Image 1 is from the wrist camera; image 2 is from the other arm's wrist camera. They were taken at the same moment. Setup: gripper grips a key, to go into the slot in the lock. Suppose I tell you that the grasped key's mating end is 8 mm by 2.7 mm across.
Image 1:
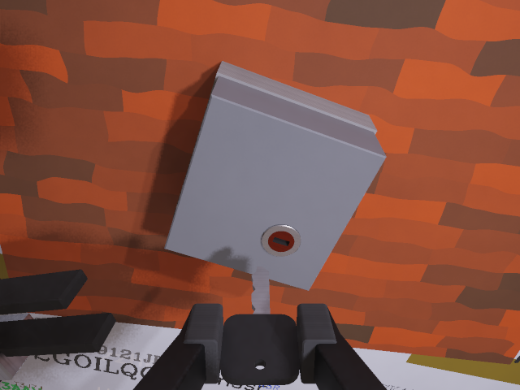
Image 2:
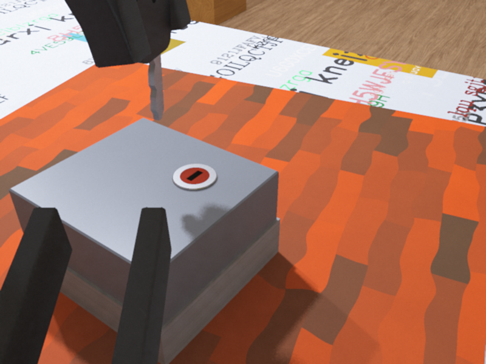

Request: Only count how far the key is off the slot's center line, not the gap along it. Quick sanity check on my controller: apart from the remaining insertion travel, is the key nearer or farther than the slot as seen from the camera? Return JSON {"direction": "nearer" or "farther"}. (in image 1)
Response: {"direction": "nearer"}
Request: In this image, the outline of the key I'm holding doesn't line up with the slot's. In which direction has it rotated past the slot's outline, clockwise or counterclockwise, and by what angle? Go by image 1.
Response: Counterclockwise, 20°.
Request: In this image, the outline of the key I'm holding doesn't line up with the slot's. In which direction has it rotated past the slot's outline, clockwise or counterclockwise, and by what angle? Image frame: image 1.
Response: Counterclockwise, 20°.
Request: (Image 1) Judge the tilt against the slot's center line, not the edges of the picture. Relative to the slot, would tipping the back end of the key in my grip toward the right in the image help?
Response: No
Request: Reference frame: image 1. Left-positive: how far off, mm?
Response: 10.3 mm
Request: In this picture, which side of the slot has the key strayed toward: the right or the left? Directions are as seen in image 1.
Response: It has strayed toward the left.
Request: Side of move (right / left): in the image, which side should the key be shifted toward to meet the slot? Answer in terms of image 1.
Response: Right
